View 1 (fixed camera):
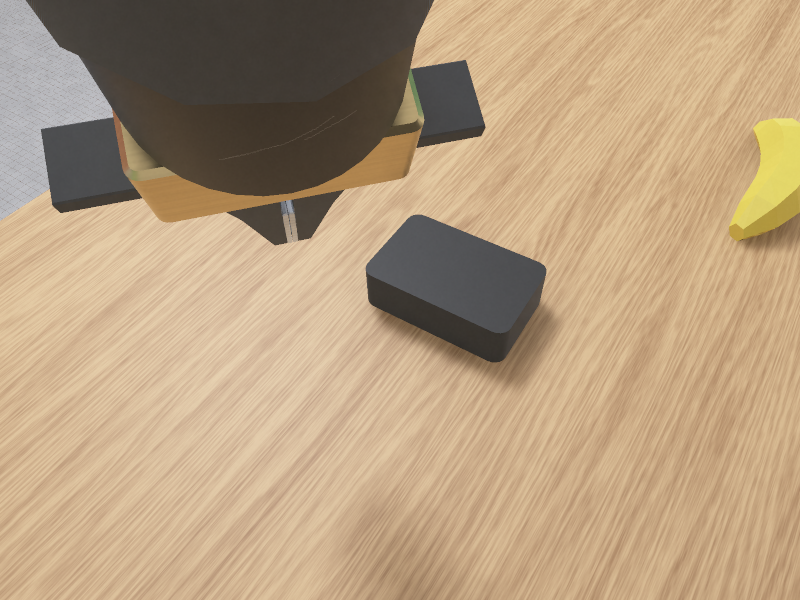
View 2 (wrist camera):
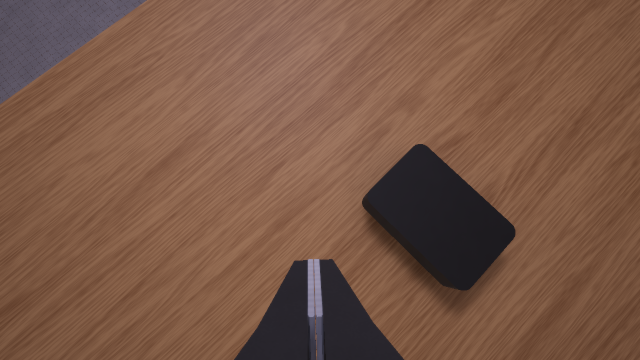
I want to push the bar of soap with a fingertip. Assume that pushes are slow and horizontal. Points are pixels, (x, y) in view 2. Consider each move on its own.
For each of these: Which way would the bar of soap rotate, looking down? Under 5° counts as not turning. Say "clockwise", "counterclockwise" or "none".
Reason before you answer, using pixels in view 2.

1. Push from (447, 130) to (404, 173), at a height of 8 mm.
Center of mass: (434, 216)
Looking along the push, its line passes 32 mm right of the center of mass.
Pushing on the right turns it counterclockwise.
Answer: counterclockwise

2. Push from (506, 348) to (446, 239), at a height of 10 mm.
Center of mass: (434, 216)
Looking along the push, its line passes 1 mm right of the center of mass.
That leaves almost no lever to turn it.
Answer: none

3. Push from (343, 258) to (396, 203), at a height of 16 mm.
Center of mass: (434, 216)
Looking along the push, its line passes 22 mm left of the center of mass.
Pushing on the left turns it clockwise.
Answer: clockwise

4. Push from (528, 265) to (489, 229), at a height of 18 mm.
Center of mass: (434, 216)
Looking along the push, its line passes 16 mm right of the center of mass.
Pushing on the right turns it counterclockwise.
Answer: counterclockwise

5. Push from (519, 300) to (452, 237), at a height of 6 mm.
Center of mass: (434, 216)
The line of the push goes through the center of mass.
That leaves almost no lever to turn it.
Answer: none

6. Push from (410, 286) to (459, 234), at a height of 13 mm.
Center of mass: (434, 216)
Looking along the push, its line passes 18 mm right of the center of mass.
Pushing on the right turns it counterclockwise.
Answer: counterclockwise

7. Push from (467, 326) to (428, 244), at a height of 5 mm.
Center of mass: (434, 216)
Looking along the push, its line passes 10 mm left of the center of mass.
Pushing on the left turns it clockwise.
Answer: clockwise

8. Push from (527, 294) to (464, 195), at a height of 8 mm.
Center of mass: (434, 216)
Looking along the push, its line passes 26 mm right of the center of mass.
Pushing on the right turns it counterclockwise.
Answer: counterclockwise
